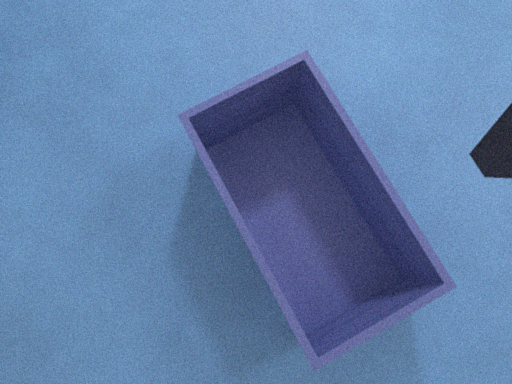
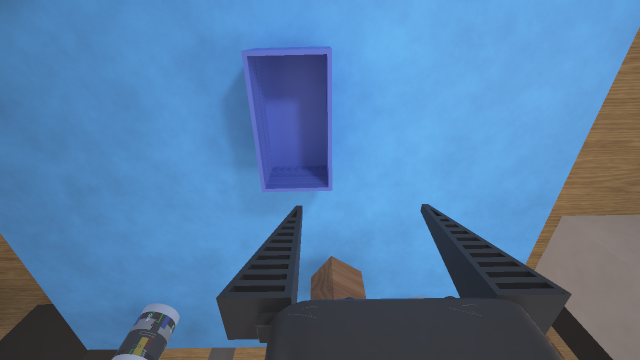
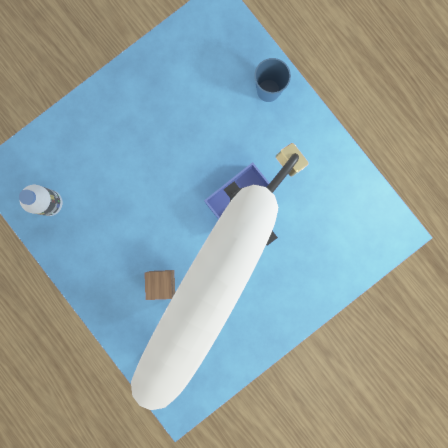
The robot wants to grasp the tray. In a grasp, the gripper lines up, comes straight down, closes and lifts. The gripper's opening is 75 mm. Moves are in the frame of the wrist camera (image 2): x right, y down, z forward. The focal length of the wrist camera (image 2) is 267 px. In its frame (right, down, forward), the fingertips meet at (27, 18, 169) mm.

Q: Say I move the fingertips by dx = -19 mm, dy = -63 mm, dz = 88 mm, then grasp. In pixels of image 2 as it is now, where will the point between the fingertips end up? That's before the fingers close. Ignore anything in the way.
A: (327, 132)

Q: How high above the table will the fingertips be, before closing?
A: 50 mm

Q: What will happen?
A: It's held firmly, and lifts cleanly.
